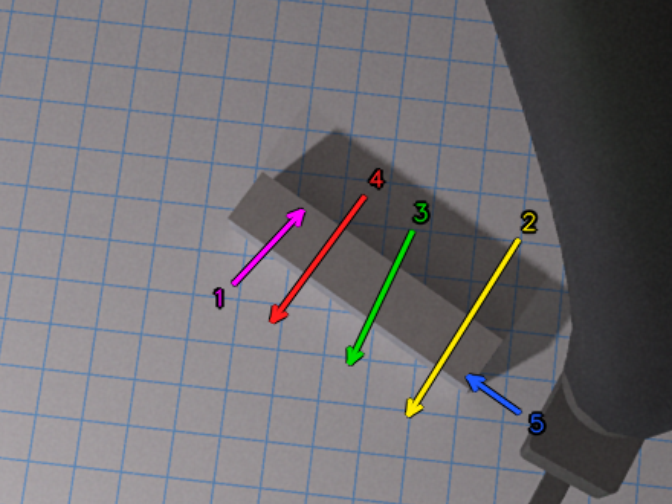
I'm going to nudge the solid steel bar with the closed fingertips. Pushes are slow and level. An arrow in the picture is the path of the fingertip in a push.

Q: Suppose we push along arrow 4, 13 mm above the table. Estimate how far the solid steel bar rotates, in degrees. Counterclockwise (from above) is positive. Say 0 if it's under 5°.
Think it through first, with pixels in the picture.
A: The push goes from (363, 197) to (272, 320).
In the picture, it goes mostly down.
The center of mass is at (364, 283).
The push's line passes left of the center of mass.
Pushing down, left of the center of mass, turns it counterclockwise.
Answer: 45
